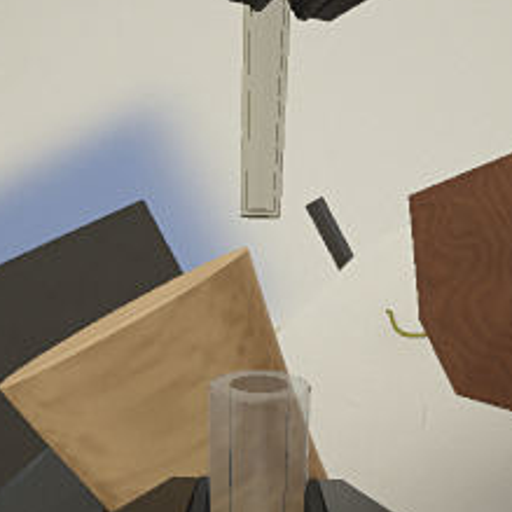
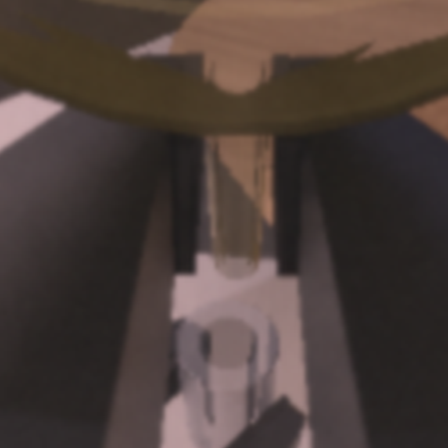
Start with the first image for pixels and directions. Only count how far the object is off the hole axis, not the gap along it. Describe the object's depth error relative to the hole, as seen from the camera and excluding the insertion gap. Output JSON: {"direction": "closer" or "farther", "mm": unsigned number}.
{"direction": "farther", "mm": 2.0}
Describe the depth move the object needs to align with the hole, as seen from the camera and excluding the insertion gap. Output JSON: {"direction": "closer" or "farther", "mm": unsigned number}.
{"direction": "closer", "mm": 2.0}
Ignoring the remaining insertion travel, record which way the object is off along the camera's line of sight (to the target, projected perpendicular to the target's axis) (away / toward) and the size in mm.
Away, 2.0 mm
